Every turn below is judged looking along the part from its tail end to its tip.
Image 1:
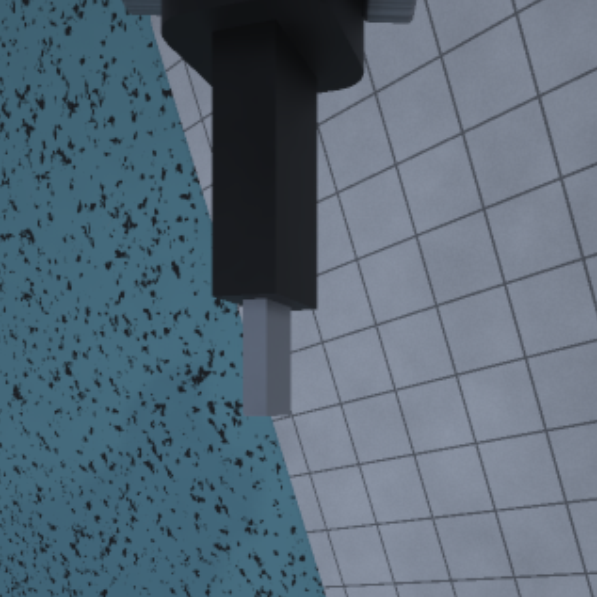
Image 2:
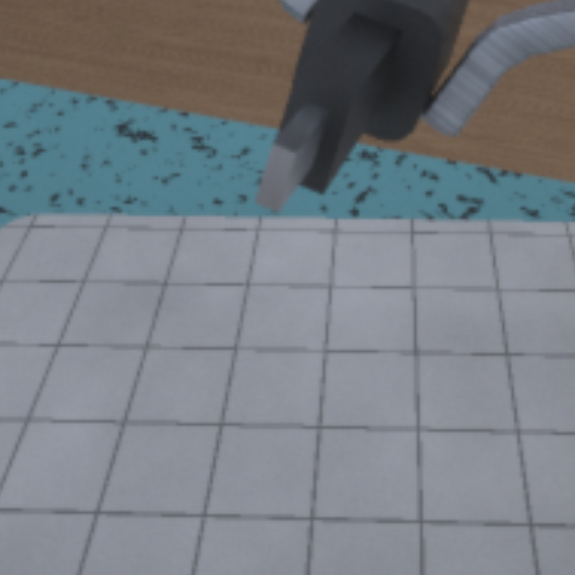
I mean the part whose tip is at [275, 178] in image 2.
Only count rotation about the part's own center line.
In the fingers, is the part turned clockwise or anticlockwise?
clockwise
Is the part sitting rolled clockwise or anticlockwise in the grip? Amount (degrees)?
17° clockwise
